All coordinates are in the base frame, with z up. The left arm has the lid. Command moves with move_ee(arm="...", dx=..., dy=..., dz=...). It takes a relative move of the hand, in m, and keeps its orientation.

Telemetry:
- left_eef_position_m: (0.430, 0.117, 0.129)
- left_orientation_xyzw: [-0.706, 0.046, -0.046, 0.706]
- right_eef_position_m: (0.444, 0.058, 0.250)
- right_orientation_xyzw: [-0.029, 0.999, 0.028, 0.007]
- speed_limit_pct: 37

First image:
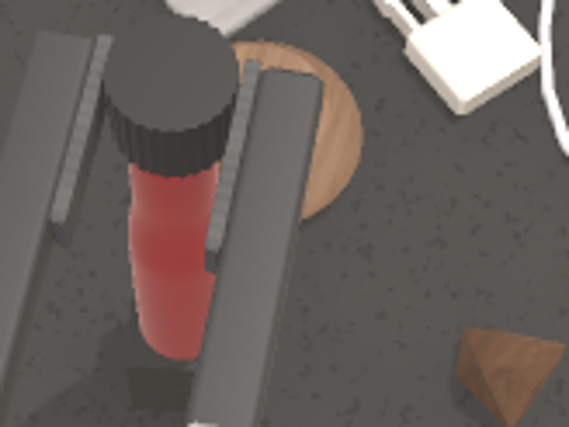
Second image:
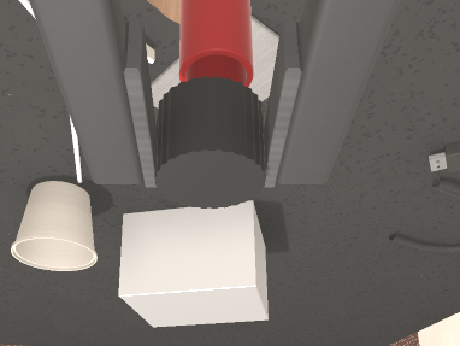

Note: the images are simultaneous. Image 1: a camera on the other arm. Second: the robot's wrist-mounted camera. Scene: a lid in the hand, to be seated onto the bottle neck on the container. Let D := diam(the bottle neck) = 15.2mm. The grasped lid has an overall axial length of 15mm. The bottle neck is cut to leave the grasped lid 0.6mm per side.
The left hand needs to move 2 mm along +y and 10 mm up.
move_ee(arm="left", dx=0.000, dy=0.002, dz=0.010)

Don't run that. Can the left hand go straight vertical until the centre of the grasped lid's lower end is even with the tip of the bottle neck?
move_ee(arm="left", dx=0.000, dy=0.000, dz=-0.011)

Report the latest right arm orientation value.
[-0.029, 0.999, 0.028, 0.007]
